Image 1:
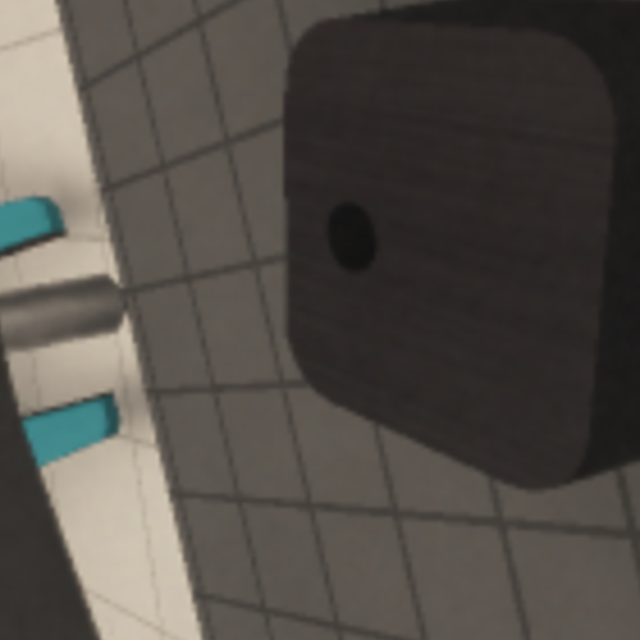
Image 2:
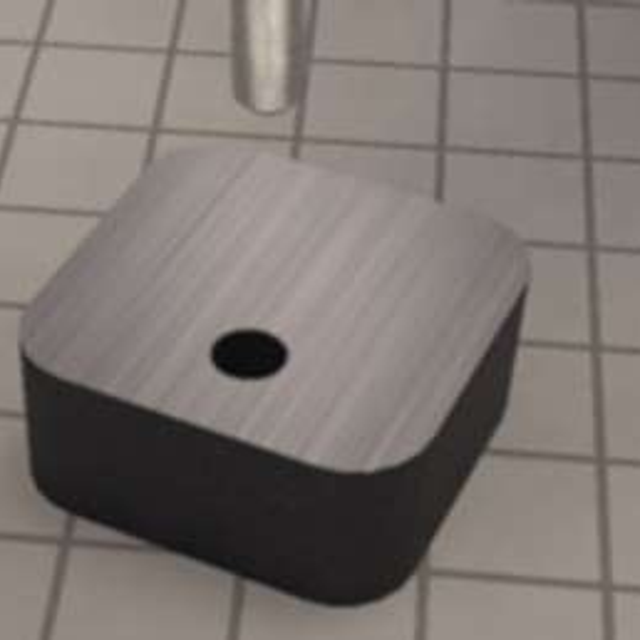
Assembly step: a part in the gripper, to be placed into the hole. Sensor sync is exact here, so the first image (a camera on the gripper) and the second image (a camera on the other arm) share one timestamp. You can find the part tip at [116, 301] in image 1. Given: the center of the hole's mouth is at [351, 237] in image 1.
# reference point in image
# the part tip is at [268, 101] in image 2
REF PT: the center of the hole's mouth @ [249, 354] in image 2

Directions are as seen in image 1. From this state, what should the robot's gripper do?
Swing the part's tail end 2° down in the image, pivoting on its tip. Move the part 0.9 mm up in the image. Then slide it straight in.
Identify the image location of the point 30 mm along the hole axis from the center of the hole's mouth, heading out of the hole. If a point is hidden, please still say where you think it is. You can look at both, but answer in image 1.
[83, 299]
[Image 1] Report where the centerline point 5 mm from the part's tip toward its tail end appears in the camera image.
[69, 310]
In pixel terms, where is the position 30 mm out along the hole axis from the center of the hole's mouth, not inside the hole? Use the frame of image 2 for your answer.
[259, 59]
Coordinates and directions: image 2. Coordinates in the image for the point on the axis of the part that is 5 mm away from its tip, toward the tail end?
[268, 45]
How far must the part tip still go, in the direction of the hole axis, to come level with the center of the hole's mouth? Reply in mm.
26.5 mm
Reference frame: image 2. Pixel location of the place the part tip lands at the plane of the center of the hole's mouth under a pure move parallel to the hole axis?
[258, 358]
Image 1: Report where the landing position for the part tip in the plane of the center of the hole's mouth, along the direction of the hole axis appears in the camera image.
[350, 247]
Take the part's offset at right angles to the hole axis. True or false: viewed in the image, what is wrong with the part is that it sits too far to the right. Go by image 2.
True
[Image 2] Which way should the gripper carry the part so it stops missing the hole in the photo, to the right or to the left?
It should carry it to the left.
